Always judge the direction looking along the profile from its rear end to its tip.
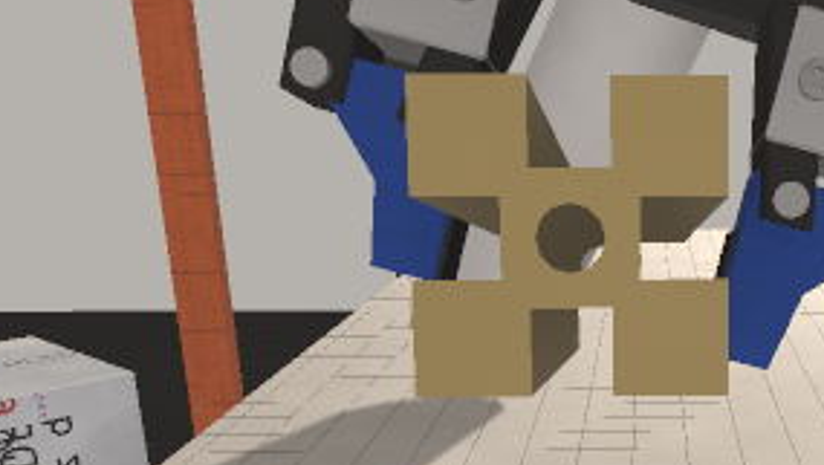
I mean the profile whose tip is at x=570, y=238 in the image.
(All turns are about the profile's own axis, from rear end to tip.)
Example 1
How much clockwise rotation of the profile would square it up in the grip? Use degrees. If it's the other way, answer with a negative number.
-15
